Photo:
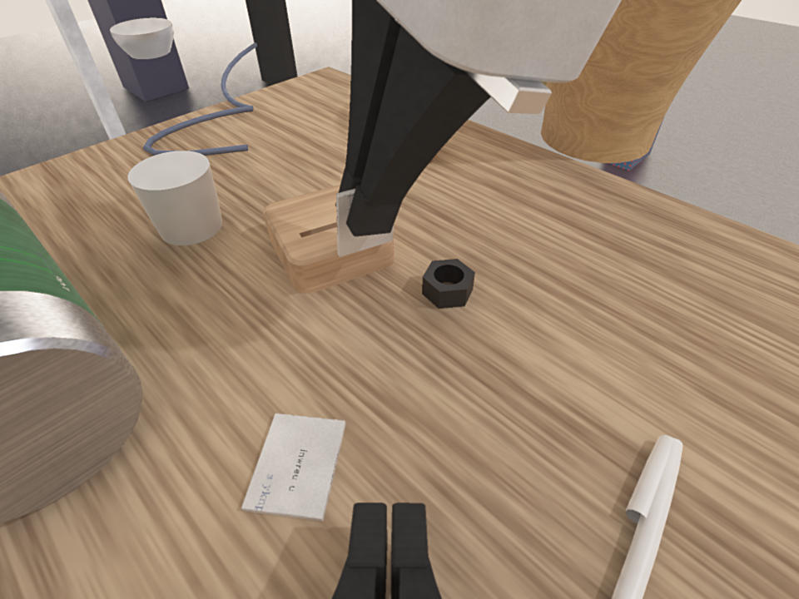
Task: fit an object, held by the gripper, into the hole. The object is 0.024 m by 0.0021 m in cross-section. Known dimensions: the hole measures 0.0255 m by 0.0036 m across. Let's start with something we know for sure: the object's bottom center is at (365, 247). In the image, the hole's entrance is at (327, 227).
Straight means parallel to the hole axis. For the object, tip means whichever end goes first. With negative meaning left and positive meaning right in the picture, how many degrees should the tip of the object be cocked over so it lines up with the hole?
4°
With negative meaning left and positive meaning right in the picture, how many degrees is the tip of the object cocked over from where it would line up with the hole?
-4°
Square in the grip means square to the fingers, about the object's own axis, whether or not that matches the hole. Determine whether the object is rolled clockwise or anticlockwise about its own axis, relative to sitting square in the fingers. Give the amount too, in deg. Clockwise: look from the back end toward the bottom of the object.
0°
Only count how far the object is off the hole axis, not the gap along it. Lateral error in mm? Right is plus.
15 mm
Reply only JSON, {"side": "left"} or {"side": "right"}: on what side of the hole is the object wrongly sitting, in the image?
{"side": "right"}
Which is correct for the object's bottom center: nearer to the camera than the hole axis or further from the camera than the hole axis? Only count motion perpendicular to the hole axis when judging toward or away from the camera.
Nearer
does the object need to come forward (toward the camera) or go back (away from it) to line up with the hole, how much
back, 18 mm
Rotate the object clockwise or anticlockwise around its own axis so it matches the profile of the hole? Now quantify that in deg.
0°
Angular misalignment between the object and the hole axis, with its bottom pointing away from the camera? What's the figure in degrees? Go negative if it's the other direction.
9
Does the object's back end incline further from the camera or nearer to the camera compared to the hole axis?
Nearer
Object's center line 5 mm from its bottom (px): (365, 239)
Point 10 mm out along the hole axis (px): (325, 208)
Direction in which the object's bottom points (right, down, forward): [-0.09, 0.60, 0.80]
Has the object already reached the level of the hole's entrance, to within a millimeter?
Yes
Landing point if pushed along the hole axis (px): (365, 248)
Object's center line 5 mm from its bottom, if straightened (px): (364, 237)
